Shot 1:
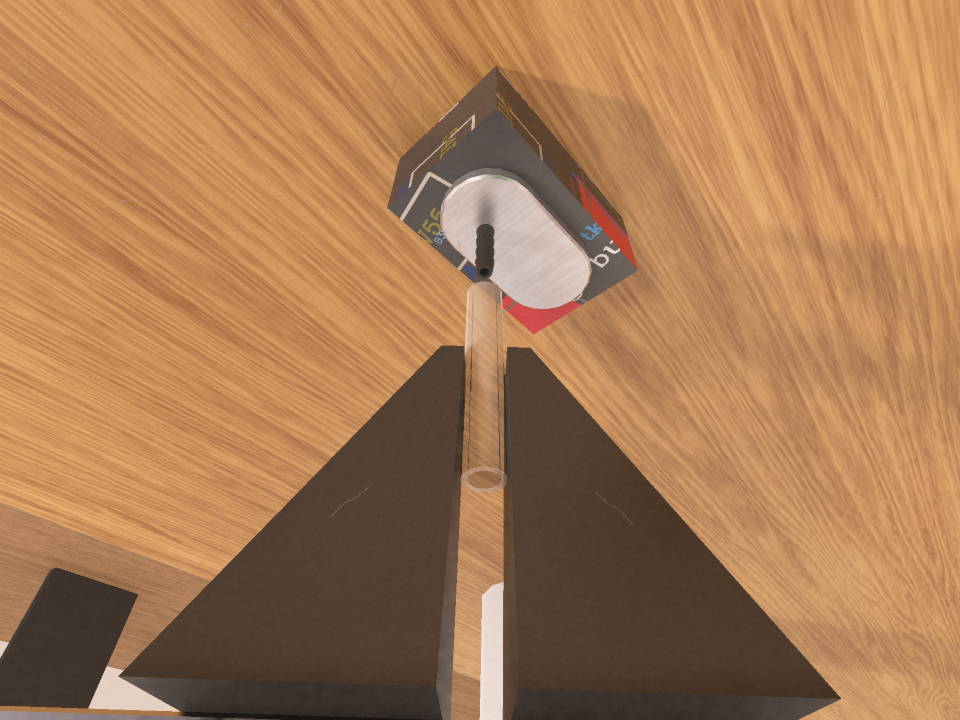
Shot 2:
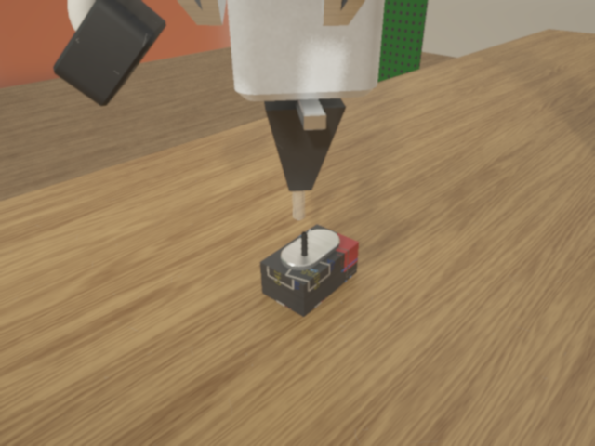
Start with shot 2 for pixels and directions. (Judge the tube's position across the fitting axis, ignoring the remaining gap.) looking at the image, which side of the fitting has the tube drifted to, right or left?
left
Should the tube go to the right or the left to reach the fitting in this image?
The right
